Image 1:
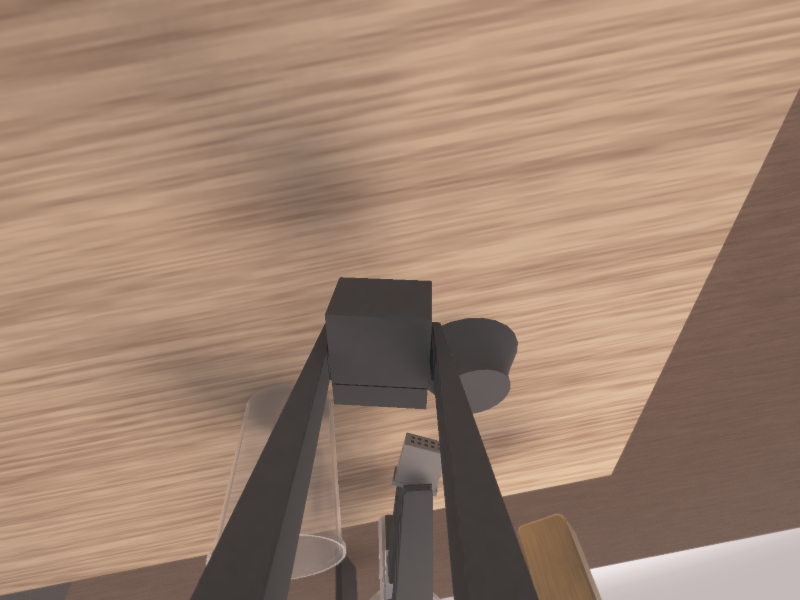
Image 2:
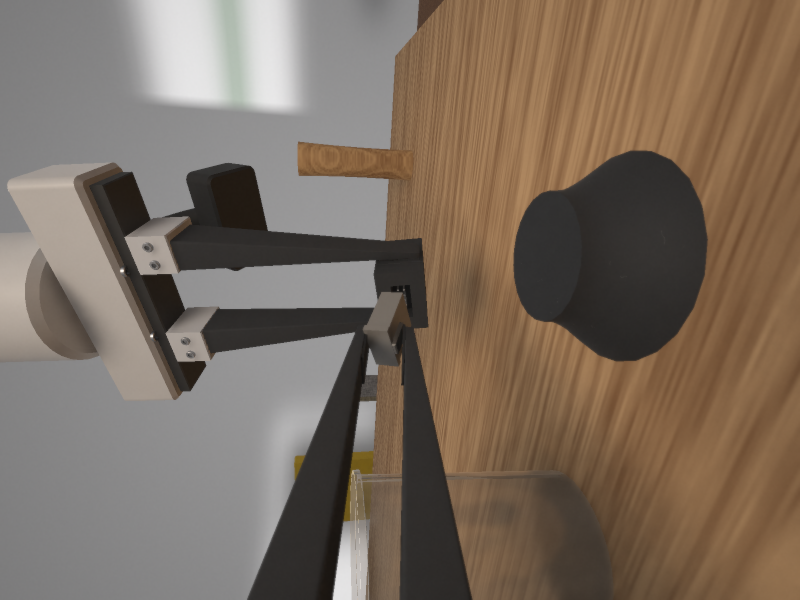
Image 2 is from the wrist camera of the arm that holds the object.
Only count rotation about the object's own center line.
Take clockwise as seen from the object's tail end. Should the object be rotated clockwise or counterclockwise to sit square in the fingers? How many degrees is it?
clockwise, 14 degrees
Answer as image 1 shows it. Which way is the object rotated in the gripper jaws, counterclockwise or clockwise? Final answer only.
clockwise
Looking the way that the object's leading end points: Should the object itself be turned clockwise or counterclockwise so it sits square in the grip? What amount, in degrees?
clockwise, 14 degrees
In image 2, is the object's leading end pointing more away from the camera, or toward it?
away
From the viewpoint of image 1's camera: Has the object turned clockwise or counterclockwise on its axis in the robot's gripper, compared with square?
clockwise
